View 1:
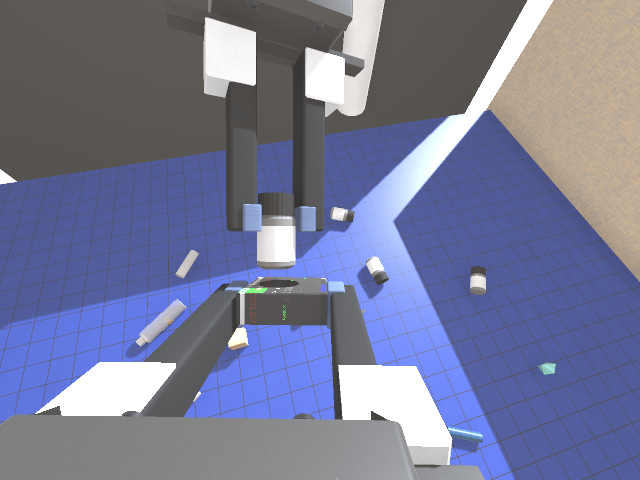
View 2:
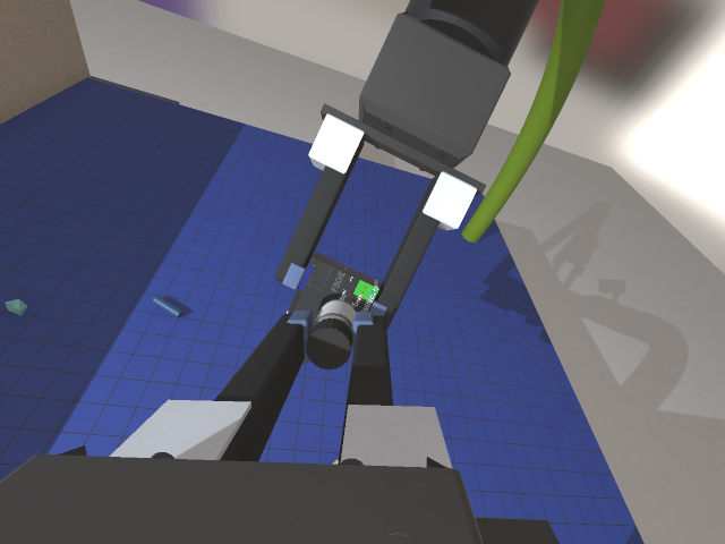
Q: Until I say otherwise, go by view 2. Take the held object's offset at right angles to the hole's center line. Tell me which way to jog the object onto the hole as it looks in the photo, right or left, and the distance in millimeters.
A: Left, 2 millimeters
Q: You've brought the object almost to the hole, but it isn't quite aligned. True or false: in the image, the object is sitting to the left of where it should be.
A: False
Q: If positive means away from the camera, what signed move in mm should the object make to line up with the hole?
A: +1 mm
